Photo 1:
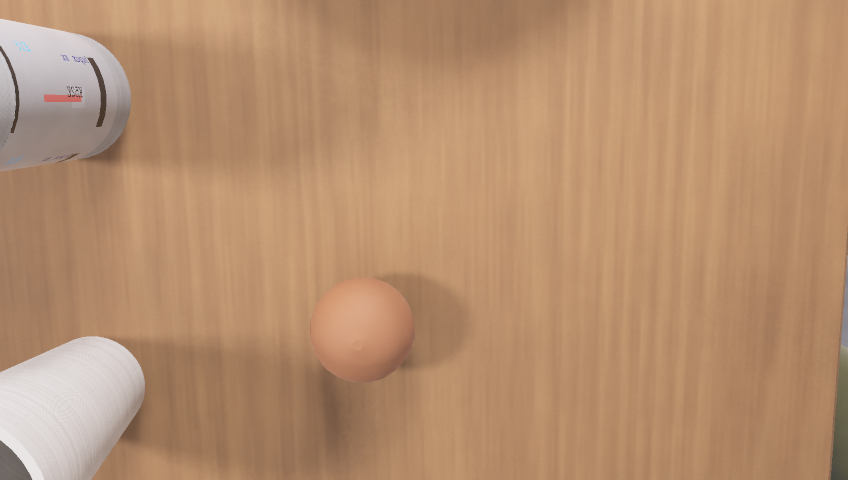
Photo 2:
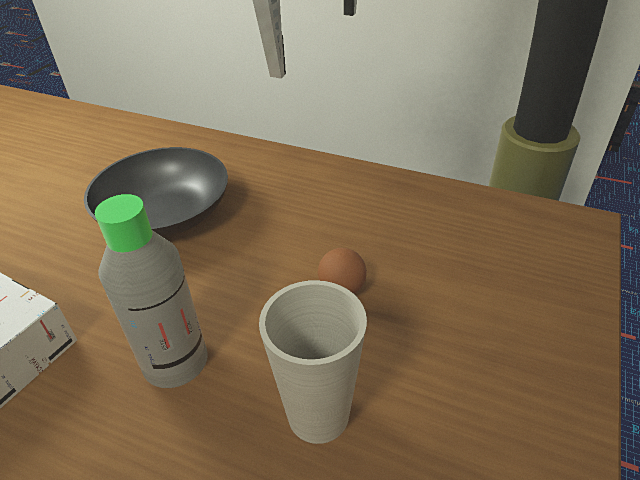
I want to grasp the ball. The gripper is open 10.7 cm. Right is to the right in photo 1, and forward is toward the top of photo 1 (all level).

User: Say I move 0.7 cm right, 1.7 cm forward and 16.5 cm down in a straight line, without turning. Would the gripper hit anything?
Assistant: No
